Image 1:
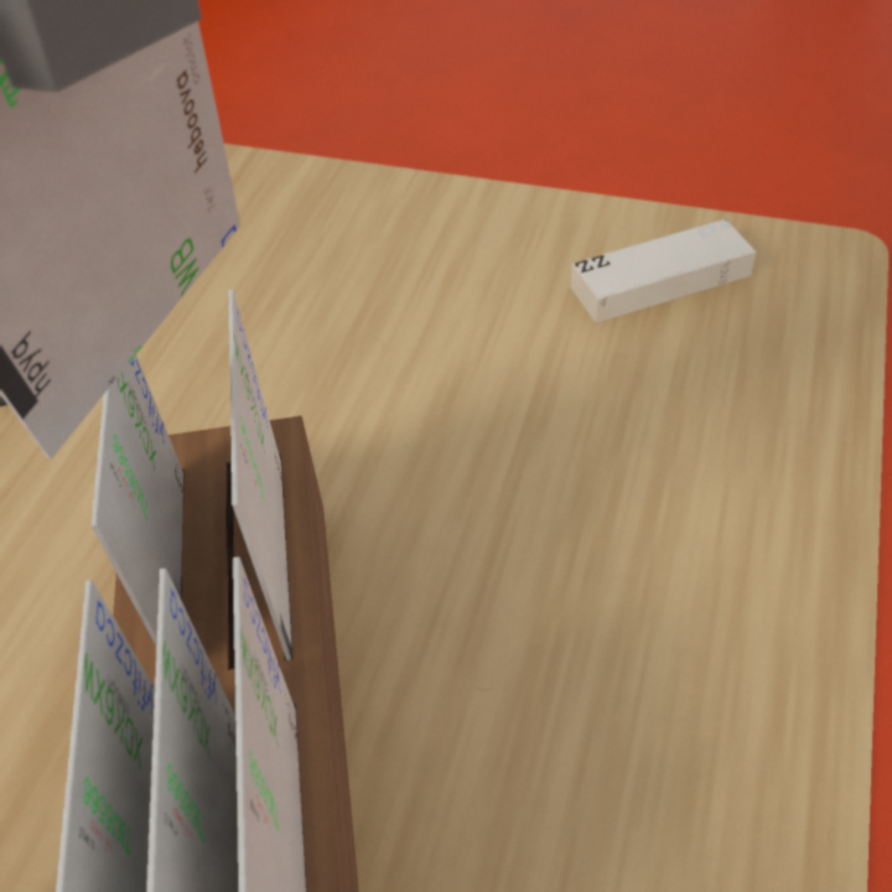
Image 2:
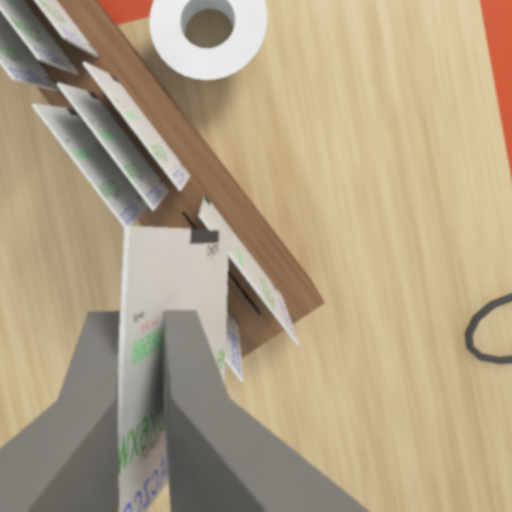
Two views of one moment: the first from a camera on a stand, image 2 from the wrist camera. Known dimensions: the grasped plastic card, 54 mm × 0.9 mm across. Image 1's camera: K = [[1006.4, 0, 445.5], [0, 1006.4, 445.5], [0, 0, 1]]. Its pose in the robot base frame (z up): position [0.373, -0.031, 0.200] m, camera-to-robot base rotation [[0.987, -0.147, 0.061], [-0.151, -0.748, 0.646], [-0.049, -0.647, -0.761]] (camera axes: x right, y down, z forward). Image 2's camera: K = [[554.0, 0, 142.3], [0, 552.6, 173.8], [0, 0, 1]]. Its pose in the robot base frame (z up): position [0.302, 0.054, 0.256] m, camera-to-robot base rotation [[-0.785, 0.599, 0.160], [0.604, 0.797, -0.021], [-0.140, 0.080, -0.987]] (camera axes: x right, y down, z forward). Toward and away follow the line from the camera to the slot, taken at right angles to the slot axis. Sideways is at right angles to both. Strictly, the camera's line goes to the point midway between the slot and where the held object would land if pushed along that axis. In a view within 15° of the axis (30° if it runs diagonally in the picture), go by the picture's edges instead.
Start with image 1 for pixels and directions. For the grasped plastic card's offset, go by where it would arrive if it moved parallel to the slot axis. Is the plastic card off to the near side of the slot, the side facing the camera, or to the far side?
far
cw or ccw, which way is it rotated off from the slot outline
cw
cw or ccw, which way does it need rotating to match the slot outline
ccw
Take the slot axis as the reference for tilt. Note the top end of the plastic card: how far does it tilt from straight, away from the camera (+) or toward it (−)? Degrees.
-16°
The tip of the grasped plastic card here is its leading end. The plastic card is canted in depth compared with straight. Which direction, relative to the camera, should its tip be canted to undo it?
Toward the camera
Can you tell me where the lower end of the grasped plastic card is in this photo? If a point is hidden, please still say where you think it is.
(150, 334)
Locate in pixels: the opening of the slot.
(230, 557)
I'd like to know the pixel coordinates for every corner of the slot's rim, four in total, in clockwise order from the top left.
(226, 465), (231, 465), (235, 663), (228, 664)
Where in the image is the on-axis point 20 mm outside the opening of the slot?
(209, 501)
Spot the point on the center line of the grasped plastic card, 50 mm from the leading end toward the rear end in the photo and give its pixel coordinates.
(65, 126)
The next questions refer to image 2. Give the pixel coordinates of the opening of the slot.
(221, 262)
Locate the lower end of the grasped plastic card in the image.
(225, 316)
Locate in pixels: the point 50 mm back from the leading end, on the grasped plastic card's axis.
(179, 346)
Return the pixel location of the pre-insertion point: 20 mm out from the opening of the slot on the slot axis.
(221, 274)
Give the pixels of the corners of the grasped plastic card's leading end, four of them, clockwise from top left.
(226, 234), (228, 234), (224, 401), (221, 400)
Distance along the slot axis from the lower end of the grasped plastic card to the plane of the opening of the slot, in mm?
64.5 mm
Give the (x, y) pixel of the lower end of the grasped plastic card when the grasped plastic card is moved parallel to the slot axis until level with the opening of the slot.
(224, 266)
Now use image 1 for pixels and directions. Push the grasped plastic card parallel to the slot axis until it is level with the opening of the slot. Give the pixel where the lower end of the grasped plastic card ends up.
(230, 549)
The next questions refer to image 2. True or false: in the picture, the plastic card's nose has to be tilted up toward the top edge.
True
